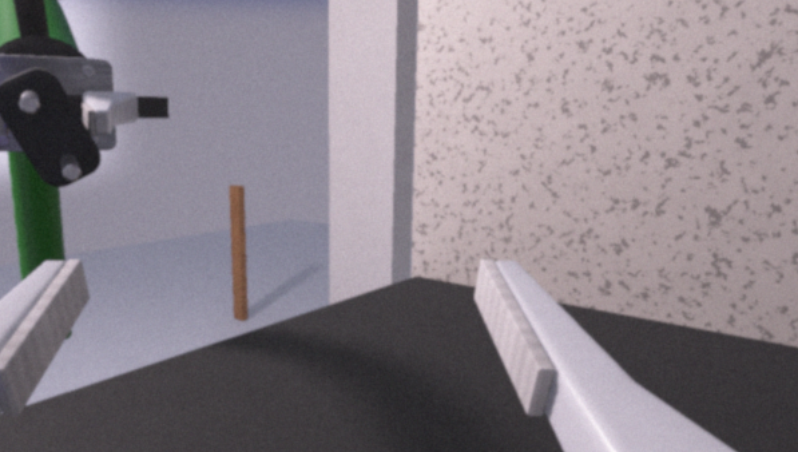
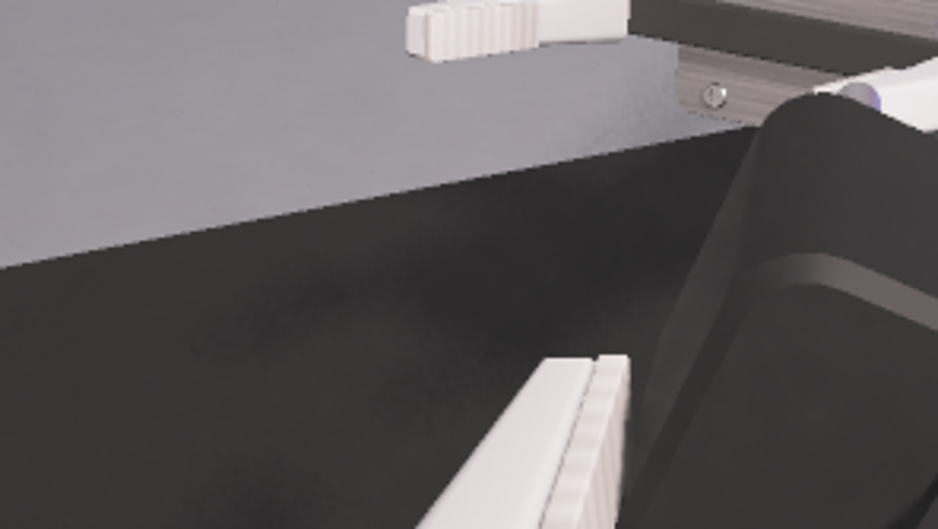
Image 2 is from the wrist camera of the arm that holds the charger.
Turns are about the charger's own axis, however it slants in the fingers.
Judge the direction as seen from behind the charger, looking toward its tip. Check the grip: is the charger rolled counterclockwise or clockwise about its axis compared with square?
clockwise
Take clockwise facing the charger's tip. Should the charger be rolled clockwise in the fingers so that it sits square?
yes
